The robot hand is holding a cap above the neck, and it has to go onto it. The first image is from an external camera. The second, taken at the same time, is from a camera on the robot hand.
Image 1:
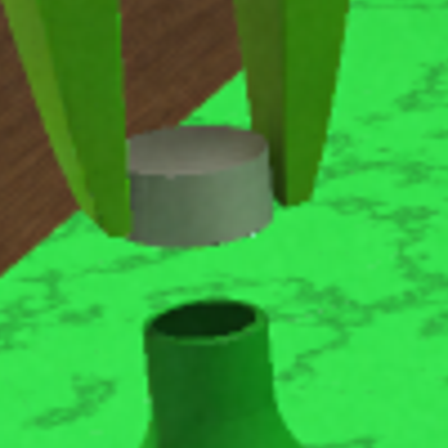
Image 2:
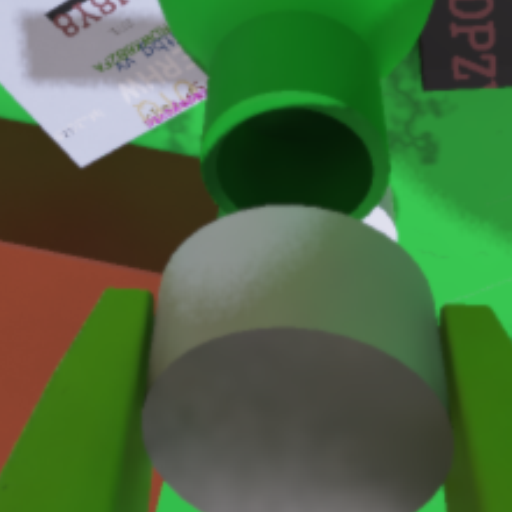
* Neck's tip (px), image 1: [204, 319]
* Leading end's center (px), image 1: [195, 222]
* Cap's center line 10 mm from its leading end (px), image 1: [189, 168]
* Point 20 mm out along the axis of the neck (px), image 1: [194, 214]
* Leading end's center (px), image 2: [295, 308]
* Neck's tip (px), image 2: [294, 170]
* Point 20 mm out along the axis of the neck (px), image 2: [295, 321]
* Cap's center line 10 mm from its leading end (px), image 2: [295, 403]
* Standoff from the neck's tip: 18.5 mm
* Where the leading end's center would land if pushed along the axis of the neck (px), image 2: [294, 170]
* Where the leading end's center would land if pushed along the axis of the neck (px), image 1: [204, 319]
